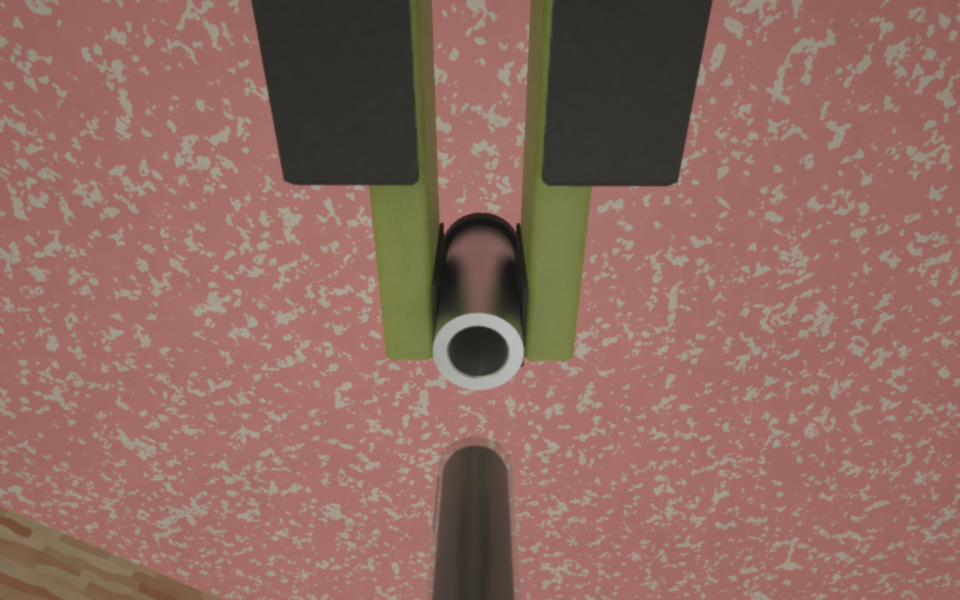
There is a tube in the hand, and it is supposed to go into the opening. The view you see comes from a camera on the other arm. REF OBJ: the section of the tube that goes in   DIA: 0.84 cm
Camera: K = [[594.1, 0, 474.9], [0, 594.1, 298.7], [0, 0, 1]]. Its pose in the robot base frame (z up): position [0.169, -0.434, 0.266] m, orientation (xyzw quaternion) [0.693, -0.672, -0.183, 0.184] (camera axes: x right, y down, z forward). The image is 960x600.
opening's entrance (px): (478, 352)
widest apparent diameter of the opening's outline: 60 px
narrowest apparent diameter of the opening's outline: 50 px
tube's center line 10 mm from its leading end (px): (474, 537)
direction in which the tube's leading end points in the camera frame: [0.01, -0.47, 0.88]
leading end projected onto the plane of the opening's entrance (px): (478, 342)
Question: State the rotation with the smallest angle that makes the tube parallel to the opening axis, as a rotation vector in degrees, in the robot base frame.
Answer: [-1, 1, 0]
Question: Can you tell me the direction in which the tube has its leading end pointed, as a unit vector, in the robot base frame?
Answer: [-0.03, 0.00, -1.00]
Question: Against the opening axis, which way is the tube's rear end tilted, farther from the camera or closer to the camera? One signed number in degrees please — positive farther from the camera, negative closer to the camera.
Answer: 1
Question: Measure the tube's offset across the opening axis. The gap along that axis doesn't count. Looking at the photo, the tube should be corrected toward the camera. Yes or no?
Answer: No
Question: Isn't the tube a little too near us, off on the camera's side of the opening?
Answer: Yes
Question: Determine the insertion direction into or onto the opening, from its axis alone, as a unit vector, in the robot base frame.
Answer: [-0.05, -0.01, -1.00]
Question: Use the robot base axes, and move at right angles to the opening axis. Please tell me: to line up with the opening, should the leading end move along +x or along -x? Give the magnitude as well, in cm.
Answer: 0.19 cm -x
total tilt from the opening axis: 1°
